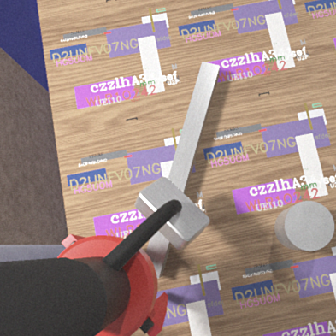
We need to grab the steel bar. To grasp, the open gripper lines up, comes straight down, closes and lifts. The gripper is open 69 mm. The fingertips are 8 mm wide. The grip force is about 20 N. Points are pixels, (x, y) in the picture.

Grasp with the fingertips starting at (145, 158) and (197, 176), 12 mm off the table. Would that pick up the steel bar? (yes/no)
yes
